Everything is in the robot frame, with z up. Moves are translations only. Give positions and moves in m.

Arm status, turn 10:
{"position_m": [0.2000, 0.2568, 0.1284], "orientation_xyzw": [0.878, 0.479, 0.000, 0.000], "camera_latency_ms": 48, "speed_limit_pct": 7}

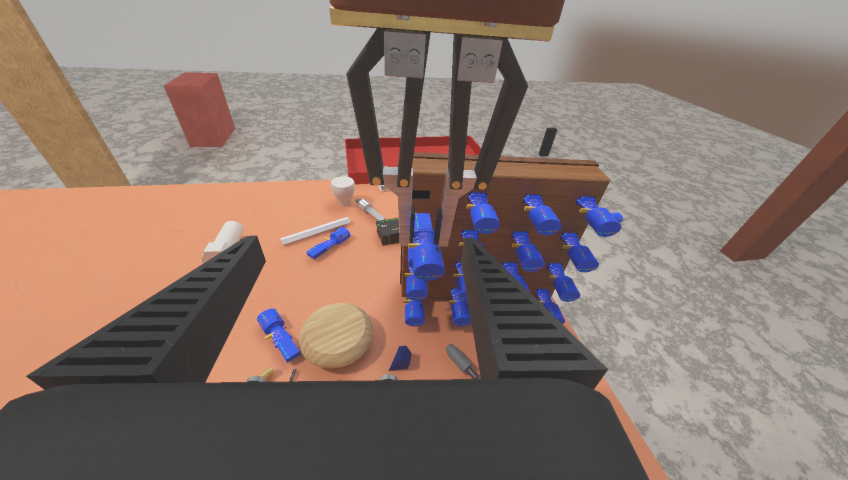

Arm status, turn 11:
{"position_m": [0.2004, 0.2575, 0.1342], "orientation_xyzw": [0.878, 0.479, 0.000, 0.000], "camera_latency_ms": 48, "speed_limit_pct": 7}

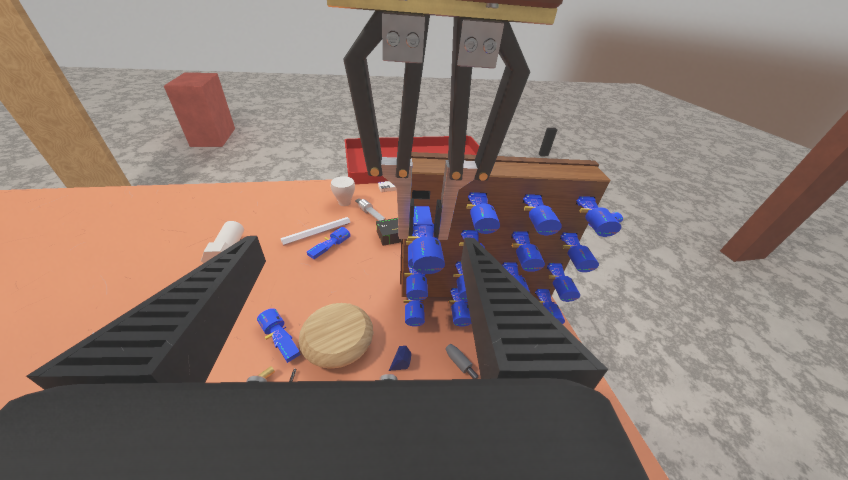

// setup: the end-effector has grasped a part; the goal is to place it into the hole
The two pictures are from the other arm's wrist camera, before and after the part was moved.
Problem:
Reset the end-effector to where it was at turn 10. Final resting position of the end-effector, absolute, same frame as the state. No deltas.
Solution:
[0.2000, 0.2568, 0.1284]

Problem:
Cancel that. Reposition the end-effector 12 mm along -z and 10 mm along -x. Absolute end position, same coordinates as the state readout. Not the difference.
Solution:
[0.1904, 0.2575, 0.1222]
